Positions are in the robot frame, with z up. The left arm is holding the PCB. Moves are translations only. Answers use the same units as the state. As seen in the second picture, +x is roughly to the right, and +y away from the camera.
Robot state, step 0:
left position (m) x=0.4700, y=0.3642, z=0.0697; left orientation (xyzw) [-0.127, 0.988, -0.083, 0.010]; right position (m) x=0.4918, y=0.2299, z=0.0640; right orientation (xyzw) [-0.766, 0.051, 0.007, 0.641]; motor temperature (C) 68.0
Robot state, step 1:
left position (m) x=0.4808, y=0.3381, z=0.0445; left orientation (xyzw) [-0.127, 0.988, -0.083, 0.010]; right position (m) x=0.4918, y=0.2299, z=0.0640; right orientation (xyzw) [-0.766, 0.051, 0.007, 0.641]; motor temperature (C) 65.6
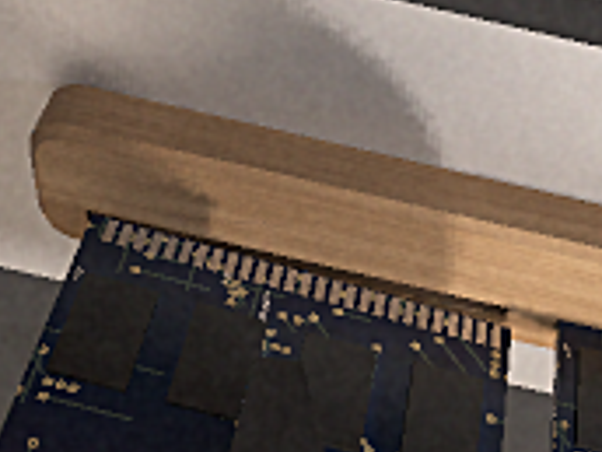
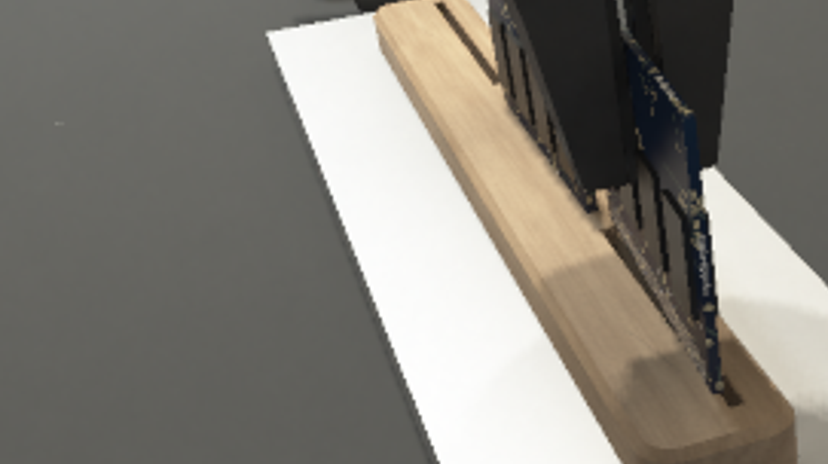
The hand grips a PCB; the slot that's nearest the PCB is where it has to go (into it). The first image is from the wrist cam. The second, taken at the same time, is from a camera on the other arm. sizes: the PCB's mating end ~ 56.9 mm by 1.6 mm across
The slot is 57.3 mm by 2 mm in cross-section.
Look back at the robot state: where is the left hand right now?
x=0.4808, y=0.3381, z=0.0445
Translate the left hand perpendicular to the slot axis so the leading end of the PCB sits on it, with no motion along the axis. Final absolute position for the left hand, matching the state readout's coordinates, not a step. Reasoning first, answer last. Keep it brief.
Now at x=0.4808, y=0.3381, z=0.0445
Move by x=0.0005, y=-0.0012, z=0.0000
x: 0.4808 + 0.0005 = 0.4813
y: 0.3381 - 0.0012 = 0.3369
z: 0.0445 + 0.0000 = 0.0445
Answer: x=0.4813, y=0.3369, z=0.0445
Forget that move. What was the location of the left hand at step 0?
x=0.4700, y=0.3642, z=0.0697
